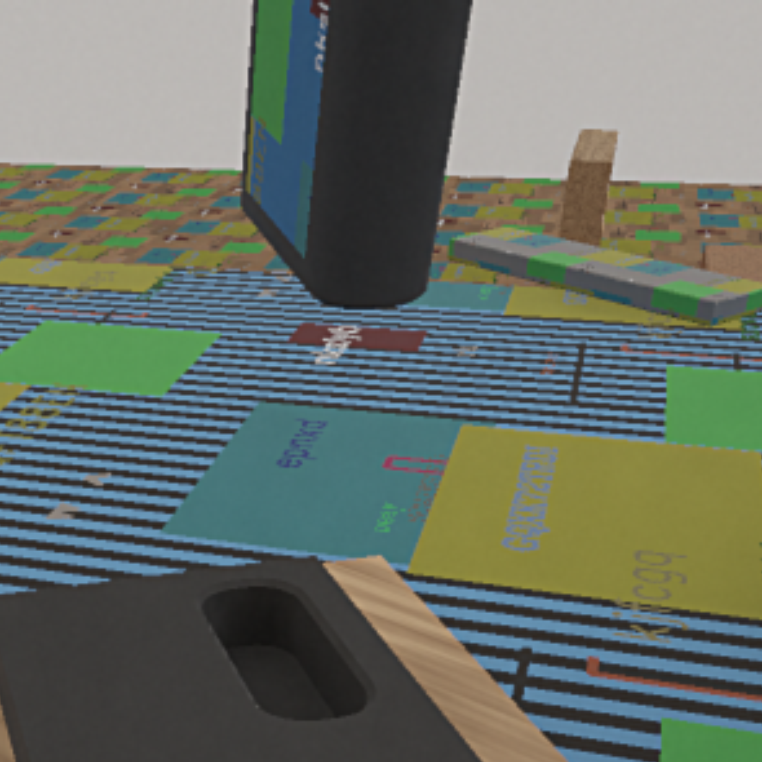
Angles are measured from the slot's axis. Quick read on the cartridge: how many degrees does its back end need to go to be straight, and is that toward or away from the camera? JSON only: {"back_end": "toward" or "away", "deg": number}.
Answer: {"back_end": "away", "deg": 8}
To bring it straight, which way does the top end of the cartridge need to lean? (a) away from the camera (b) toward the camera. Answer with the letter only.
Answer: a
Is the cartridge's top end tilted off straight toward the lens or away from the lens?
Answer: Toward the lens, 8 degrees.
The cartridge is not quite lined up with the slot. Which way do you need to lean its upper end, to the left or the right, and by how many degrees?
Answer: To the left, 3°
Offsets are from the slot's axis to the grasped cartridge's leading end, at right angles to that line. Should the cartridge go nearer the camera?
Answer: Yes
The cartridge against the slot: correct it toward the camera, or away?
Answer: toward the camera
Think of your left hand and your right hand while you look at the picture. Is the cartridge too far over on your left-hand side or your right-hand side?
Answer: It's too far over on the right-hand side.
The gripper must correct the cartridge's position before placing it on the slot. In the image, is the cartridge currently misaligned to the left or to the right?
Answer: To the right
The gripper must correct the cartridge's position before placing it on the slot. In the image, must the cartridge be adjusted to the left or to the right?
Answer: To the left
